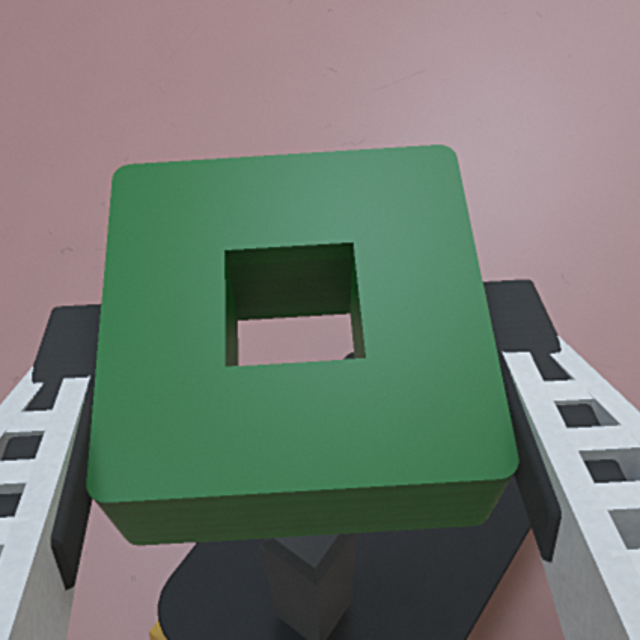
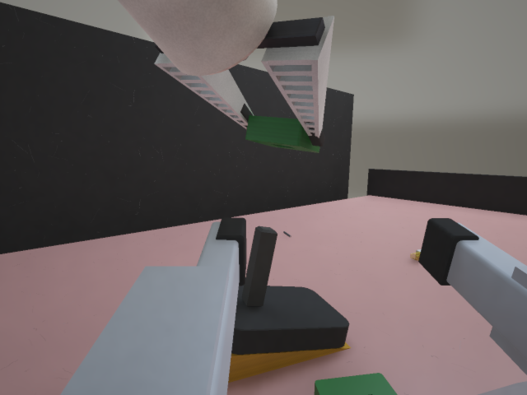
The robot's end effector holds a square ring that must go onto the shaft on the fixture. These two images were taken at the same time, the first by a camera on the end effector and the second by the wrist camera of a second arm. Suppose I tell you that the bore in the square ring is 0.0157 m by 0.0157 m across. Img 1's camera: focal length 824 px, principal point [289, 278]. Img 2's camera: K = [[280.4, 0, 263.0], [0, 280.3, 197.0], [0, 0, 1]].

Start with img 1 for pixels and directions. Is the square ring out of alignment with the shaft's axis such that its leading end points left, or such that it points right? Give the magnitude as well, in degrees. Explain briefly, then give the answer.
Leading end at [296, 368]
10 mm back along its center line: [294, 333]
If it were straight, that would be at [294, 329]
The difference has a component of 0.3 px left
At about 8.02 px/mm, that's 0.3 / 8.02 = 0.0 mm
Its tail end leans asin(0.0 / 10) = 0° that way
=> 0°
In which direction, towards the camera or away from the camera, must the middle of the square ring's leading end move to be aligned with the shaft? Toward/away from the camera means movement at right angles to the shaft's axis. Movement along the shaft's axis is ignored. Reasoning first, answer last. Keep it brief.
Img 1: leading end at [296, 368], shaft at [309, 532]
Img 2: leading end at [283, 146], shaft at [266, 228]
Let g be the gap along the axis, d the offset away from img 1's camera, and s the offset to the right in img 1
s ≈ -0.3 mm
In img 1 it looks 21.2 mm out along the axis: 0.31 g + 0.95 d = 21.2
In img 2 it looks 65.2 mm out along the axis: 0.98 g + 0.16 d - 0.08 s = 65.2
Solving: g = 66.4 mm, d = 0.6 mm
=> Towards
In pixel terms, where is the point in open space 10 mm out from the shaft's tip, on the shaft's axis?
[308, 515]
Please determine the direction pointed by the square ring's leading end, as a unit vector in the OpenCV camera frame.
[0.04, 0.53, 0.85]
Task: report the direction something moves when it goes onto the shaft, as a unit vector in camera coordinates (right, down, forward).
[0.04, 0.57, 0.82]
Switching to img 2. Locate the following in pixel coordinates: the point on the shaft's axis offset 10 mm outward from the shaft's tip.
[269, 216]
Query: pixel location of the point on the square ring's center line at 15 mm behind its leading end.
[286, 127]
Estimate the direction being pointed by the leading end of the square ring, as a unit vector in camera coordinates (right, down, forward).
[-0.16, 0.98, 0.13]
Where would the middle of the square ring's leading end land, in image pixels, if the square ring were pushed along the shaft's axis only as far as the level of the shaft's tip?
[267, 228]
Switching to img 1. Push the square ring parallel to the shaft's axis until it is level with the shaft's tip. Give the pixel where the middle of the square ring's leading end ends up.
[307, 528]
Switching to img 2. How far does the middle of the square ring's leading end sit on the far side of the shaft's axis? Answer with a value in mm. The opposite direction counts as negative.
1.0
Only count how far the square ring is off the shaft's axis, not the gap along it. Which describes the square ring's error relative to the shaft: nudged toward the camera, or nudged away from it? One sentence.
It's nudged away from the camera.
